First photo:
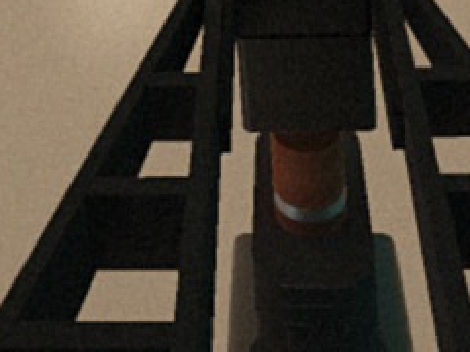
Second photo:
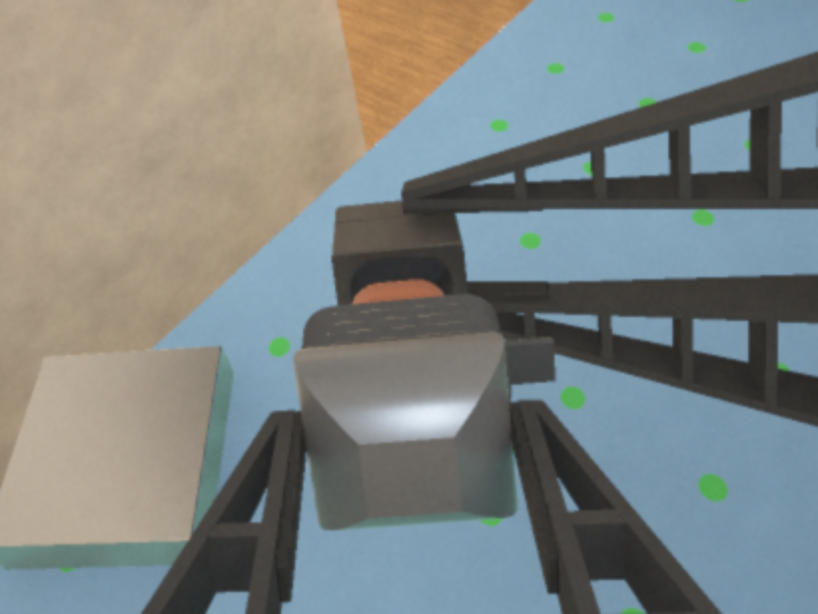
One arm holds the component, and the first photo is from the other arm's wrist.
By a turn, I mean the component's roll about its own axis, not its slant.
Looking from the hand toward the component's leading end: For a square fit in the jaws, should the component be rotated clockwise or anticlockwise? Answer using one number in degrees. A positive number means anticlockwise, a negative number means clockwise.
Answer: -3

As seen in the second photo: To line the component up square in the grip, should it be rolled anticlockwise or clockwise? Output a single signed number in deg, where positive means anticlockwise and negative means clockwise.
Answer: -3
